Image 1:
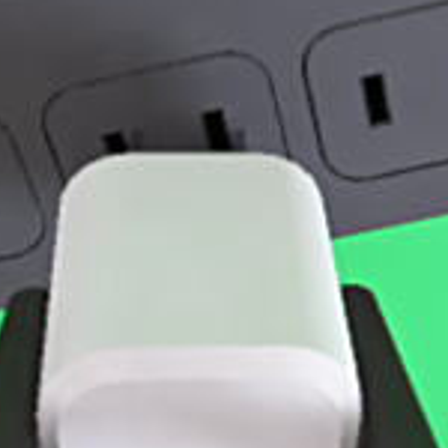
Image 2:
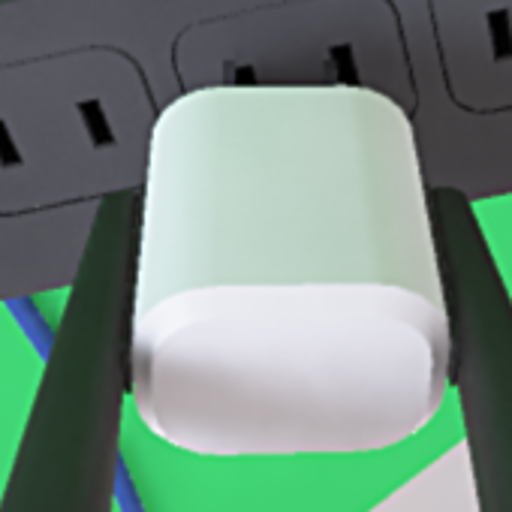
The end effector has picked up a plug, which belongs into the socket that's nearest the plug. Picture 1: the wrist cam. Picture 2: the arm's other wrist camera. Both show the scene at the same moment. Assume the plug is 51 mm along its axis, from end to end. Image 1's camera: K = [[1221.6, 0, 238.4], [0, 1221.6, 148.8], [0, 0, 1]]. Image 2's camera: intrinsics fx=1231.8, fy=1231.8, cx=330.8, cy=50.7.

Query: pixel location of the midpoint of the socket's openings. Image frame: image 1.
(169, 147)
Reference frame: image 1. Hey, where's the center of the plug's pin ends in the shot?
(187, 149)
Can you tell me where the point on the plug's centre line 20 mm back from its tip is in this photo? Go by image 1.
(191, 246)
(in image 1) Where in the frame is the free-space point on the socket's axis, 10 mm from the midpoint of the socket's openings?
(170, 192)
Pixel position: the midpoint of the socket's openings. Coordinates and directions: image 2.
(297, 80)
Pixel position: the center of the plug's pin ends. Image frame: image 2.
(279, 79)
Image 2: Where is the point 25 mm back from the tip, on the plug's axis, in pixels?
(284, 206)
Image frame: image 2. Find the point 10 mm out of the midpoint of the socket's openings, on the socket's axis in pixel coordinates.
(300, 127)
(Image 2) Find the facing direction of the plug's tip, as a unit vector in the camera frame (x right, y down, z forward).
[-0.06, -0.54, 0.84]
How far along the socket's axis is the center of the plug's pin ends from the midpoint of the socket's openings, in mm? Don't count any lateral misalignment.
0.2 mm
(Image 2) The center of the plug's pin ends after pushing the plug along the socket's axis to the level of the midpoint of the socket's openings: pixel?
(278, 78)
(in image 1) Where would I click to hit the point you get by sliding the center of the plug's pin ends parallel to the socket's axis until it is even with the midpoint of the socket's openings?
(187, 149)
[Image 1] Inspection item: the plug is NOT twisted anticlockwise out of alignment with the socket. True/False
True
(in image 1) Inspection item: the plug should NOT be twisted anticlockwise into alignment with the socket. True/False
False
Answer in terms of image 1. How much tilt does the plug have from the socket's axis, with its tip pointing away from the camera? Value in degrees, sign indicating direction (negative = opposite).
0.0
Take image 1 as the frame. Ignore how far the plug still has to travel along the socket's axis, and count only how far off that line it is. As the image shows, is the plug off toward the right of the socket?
Yes
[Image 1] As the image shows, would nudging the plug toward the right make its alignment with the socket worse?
Yes
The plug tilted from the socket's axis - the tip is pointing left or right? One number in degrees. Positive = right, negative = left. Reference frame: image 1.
0.0
